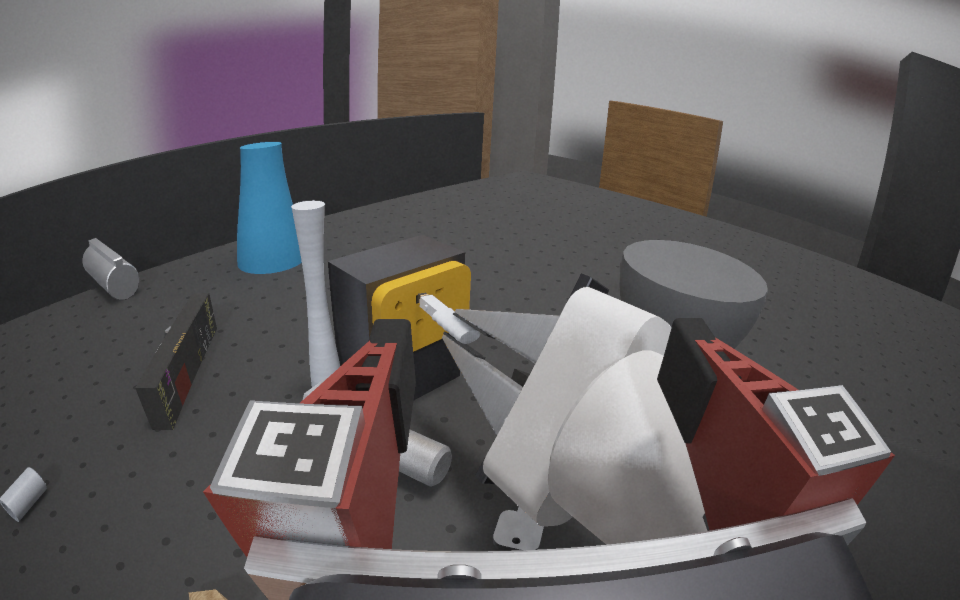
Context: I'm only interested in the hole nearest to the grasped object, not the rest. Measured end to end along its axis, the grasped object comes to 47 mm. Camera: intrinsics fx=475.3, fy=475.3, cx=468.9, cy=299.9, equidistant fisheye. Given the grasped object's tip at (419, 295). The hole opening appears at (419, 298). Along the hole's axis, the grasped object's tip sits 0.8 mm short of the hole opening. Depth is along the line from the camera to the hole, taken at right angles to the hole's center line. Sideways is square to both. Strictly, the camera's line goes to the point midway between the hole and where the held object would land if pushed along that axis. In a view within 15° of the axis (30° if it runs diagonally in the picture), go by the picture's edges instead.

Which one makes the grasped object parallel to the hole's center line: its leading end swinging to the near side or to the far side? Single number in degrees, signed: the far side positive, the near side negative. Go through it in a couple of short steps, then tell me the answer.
If it were straight, the grasped object would be seen about 46° from end-on
It's seen about 40° from end-on
Its tail end leans 46 - 40 = 6° to the near side, so its leading end points to the far side
Answer: -6
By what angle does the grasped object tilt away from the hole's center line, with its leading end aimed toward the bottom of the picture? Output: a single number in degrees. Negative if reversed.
-7
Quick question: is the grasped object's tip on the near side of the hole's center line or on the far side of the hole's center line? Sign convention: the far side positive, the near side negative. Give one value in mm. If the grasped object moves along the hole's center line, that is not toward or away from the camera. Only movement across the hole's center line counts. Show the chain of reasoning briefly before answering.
Leading end at (419, 295), hole at (419, 298)
Gap along the axis ≈ 0.8 mm
Pushed straight in, it lands at (418, 294)
Its miss has a component of 3.2 px to the near side
Scale that way ≈ 1.28 px/mm
Offset = 3.2 / 1.28 = 2.5 mm
Answer: -2.5
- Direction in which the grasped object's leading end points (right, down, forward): [-0.58, -0.42, 0.70]
